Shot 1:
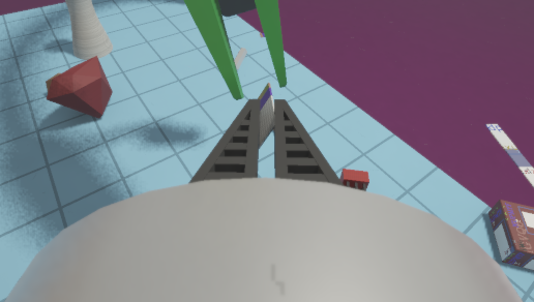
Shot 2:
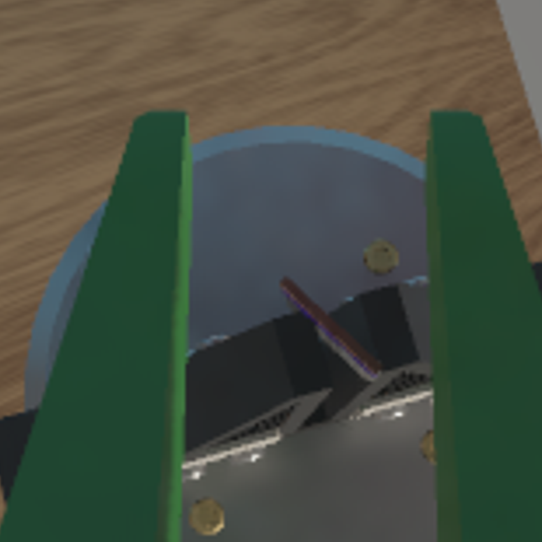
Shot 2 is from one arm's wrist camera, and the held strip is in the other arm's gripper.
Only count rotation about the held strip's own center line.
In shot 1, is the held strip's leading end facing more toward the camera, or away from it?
away
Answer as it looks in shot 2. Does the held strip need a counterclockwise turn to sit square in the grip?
no
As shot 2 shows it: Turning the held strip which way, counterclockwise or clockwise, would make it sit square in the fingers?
clockwise
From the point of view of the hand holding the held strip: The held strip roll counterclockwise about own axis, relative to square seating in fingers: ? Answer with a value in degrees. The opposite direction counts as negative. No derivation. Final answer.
-30
